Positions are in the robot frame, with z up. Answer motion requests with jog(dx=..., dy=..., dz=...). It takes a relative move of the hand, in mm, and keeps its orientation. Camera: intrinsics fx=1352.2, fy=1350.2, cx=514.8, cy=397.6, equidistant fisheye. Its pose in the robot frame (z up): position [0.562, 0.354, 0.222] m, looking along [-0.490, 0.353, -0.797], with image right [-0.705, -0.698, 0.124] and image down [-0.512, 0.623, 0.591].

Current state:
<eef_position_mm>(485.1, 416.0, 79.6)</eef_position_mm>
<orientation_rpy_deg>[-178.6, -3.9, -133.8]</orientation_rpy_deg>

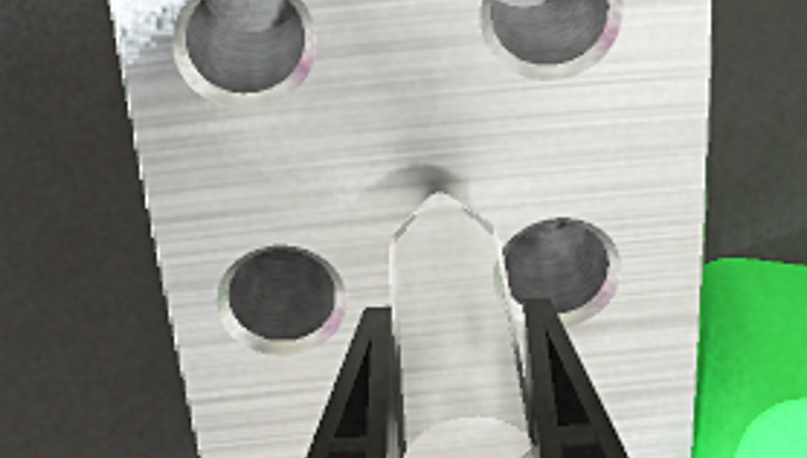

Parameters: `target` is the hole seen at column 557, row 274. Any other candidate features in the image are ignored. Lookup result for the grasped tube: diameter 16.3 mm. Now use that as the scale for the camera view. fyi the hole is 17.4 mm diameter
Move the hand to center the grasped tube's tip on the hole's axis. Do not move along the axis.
jog(dx=-24.1, dy=-2.3, dz=0.0)
